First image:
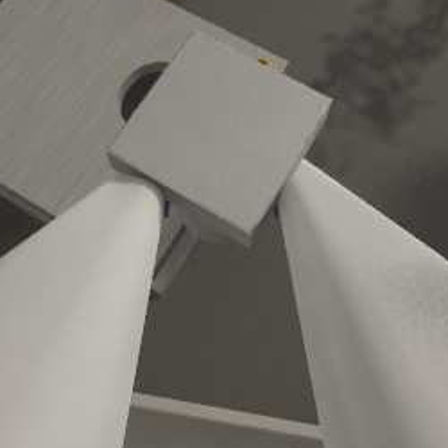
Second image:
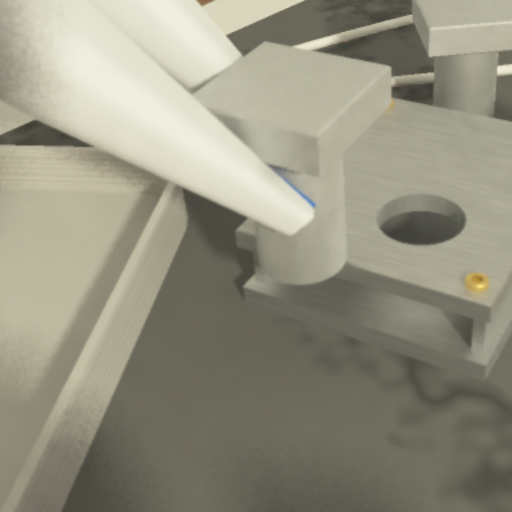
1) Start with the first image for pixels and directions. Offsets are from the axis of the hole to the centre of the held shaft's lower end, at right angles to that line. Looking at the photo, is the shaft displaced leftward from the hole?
No

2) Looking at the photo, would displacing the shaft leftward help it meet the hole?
Yes

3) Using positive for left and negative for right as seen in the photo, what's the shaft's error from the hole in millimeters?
-11.5 mm

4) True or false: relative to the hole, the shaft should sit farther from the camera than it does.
True
